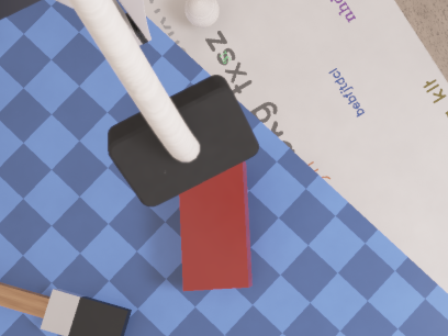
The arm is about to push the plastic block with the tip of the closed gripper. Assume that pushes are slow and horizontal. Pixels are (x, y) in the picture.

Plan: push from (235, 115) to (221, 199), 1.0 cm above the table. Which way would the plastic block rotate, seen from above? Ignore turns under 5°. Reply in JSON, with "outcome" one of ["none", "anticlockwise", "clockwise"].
{"outcome": "none"}
